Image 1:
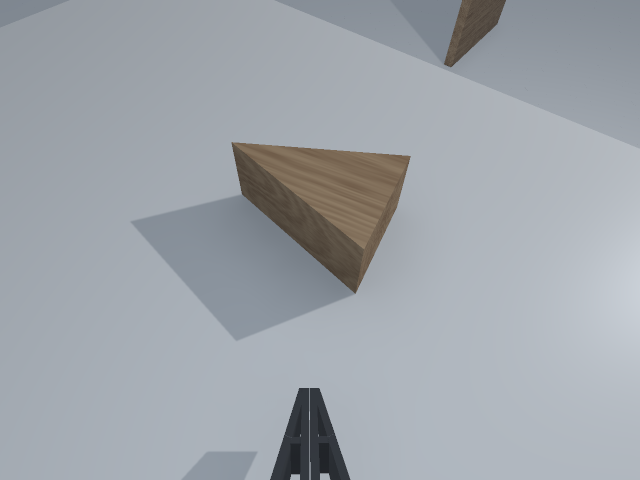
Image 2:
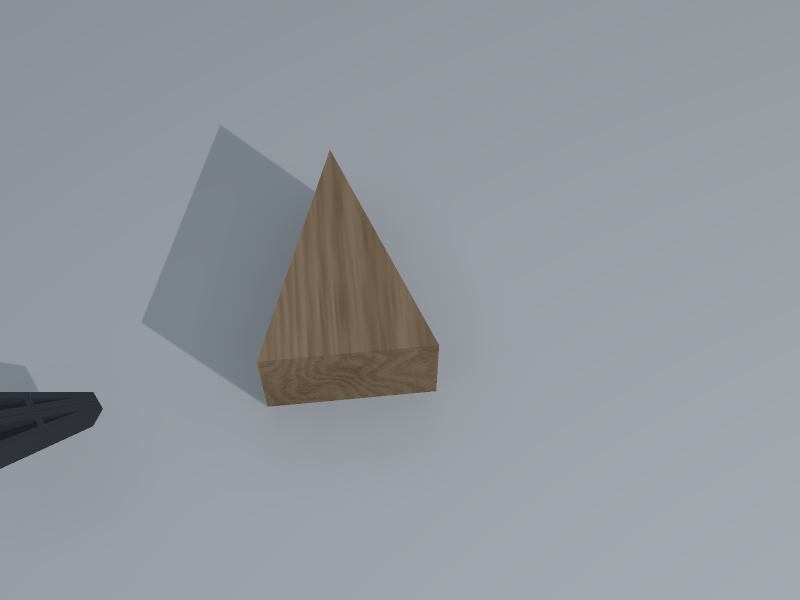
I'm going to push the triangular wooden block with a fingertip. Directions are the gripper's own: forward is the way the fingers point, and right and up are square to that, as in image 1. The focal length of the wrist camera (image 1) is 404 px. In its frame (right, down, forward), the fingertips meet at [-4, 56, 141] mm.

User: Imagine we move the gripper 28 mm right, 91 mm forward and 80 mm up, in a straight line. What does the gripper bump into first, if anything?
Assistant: The triangular wooden block

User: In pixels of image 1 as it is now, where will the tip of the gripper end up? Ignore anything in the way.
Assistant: [363, 138]

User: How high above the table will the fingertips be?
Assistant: 33 mm

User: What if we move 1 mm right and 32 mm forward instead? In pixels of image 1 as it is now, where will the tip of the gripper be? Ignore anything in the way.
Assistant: [311, 346]

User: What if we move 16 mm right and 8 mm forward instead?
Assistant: [353, 383]

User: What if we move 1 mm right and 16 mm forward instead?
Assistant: [311, 370]

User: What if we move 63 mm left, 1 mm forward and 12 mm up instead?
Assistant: [120, 372]

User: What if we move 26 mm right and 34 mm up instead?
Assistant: [389, 312]

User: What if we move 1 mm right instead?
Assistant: [312, 399]
